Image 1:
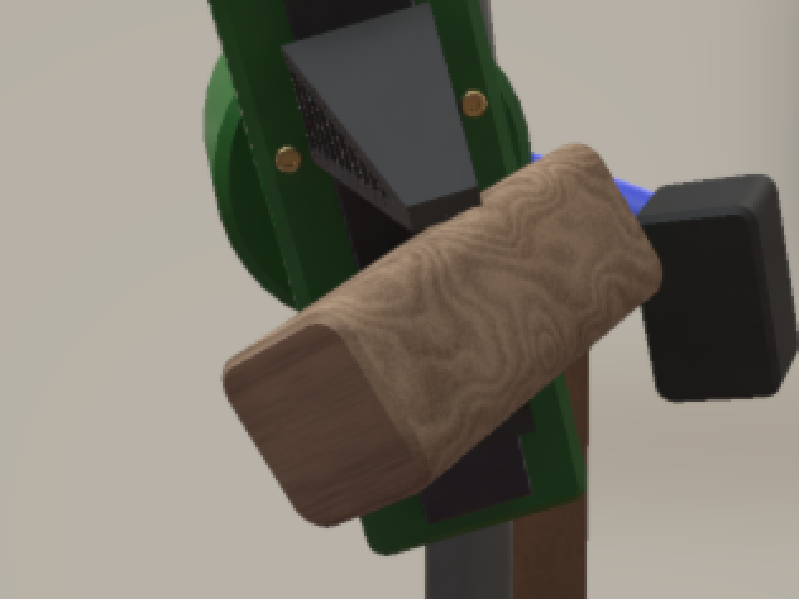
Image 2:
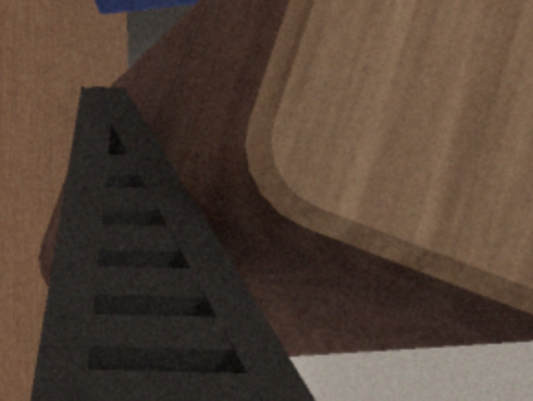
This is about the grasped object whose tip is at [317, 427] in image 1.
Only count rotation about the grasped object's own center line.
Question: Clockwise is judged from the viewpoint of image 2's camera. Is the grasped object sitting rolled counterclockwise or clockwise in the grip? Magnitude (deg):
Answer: clockwise, 20 degrees

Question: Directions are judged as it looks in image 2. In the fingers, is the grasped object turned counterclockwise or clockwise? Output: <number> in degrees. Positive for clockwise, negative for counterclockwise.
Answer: 20
